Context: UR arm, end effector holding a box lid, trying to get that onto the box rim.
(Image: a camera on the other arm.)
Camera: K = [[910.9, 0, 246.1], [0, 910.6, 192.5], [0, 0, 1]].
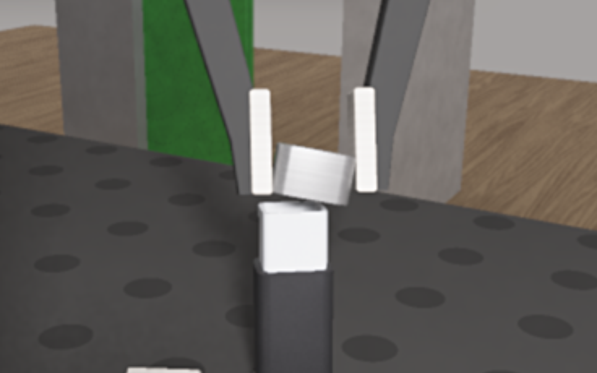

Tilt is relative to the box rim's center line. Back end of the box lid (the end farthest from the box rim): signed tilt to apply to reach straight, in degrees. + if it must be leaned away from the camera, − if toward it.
-8°
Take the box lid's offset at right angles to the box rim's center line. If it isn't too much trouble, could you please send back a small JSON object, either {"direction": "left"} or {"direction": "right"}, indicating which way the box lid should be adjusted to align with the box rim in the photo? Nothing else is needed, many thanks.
{"direction": "left"}
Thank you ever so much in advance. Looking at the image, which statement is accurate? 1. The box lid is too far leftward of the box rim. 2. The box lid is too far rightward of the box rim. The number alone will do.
2
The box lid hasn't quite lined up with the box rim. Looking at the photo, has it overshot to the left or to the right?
It has overshot to the right.
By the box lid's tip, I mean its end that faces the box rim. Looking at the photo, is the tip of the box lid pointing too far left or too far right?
It's pointing too far left.
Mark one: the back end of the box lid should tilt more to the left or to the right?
left
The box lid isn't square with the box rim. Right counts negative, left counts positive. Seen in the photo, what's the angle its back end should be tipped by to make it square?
11°
